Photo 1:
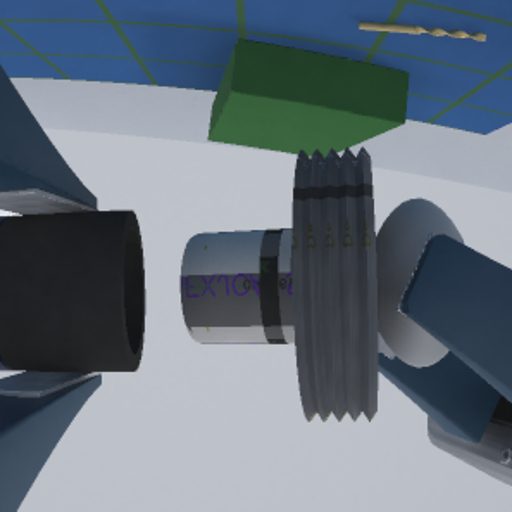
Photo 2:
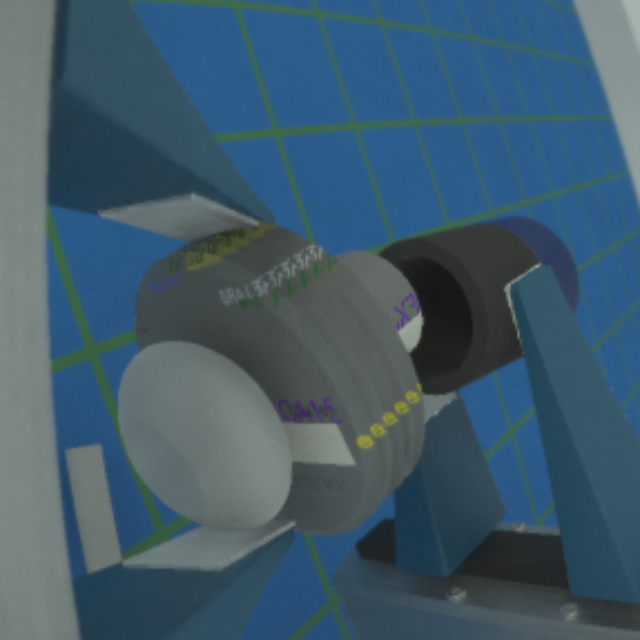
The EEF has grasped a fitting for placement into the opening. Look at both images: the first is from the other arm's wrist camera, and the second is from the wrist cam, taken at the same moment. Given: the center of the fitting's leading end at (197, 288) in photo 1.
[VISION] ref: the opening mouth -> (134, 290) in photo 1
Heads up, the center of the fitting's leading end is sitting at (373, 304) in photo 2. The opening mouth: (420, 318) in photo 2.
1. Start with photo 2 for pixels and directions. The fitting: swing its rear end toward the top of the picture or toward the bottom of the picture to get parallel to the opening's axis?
Up
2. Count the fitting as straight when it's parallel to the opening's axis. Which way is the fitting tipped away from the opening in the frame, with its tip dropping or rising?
rising
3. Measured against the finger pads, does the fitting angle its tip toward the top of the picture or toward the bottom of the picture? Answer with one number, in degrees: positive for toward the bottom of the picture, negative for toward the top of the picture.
-28
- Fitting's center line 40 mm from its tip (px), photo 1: (382, 283)
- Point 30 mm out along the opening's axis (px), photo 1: (277, 287)
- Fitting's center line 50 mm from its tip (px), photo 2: (192, 446)
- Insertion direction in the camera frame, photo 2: [0.63, -0.29, 0.72]
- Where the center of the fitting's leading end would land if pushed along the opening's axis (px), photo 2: (413, 291)
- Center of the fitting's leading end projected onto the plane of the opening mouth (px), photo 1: (138, 289)
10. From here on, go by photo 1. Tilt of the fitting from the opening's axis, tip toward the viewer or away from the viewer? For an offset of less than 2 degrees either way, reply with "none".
Away
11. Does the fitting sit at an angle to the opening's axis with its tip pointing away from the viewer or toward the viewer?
Away
